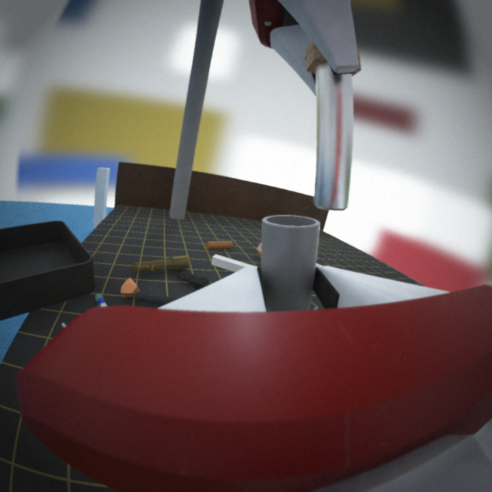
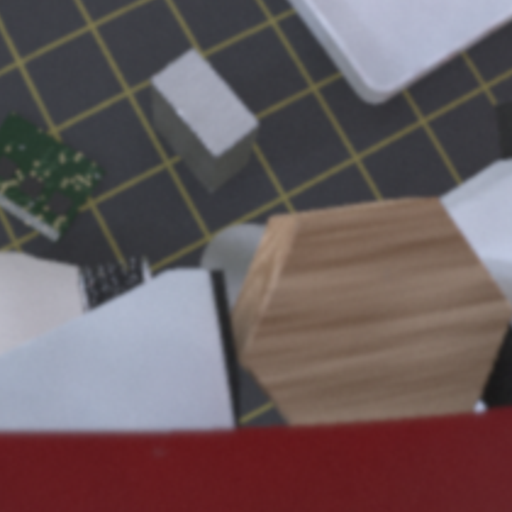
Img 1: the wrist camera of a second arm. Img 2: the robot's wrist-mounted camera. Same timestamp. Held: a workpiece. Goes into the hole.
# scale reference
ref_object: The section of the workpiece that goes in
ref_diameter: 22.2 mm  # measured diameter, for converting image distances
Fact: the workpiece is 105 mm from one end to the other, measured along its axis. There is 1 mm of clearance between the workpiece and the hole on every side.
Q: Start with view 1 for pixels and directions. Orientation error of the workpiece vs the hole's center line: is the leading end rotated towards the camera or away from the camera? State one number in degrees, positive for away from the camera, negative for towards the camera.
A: 2
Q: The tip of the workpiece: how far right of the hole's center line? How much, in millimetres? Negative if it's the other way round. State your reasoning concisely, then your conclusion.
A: Leading end at (330, 208), hole at (291, 220)
Gap along the axis ≈ 3.2 mm
Pushed straight in, it lands at (330, 213)
Its miss has a component of 38.0 px right
Scale that way ≈ 1.81 px/mm
Offset = 38.0 / 1.81 = 21.0 mm
So: 21.0
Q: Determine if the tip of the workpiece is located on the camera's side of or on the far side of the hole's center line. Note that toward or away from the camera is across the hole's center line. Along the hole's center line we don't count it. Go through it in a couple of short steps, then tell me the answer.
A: View 1: leading end at (330, 208), hole at (291, 220)
View 2: leading end at (245, 269), hole at (353, 369)
Let g be the gap along the axis, d the offset away from view 1's camera, and s the offset to the right in view 1
s ≈ 21.0 mm
In view 1 it looks 9.1 mm out along the axis: 0.98 g + 0.19 d - 0.02 s = 9.1
In view 2 it looks -35.6 mm out along the axis: 0.32 g - 0.81 d - 0.49 s = -35.6
Solving: g = 3.4 mm, d = 32.6 mm
So: Far side
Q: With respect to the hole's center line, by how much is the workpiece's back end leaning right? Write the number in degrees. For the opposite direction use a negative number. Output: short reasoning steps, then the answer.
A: Leading end at (330, 208)
50 mm back along its center line: (334, 126)
If it were straight, that would be at (332, 126)
The difference has a component of 1.8 px right
At about 1.65 px/mm, that's 1.8 / 1.65 = 1.1 mm
Its back end leans asin(1.1 / 50) = 1° that way, so its leading end points left
So: 1
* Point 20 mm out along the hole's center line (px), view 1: (292, 178)
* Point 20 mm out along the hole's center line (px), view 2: (373, 387)
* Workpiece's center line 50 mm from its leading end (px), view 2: (287, 289)
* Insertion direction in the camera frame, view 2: [-0.05, 0.00, 1.00]
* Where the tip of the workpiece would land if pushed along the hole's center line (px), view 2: (243, 268)
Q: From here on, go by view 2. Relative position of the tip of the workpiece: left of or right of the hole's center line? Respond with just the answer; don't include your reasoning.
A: Left
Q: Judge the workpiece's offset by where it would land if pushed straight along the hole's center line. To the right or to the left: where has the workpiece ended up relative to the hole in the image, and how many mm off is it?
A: To the left, 28.3 mm
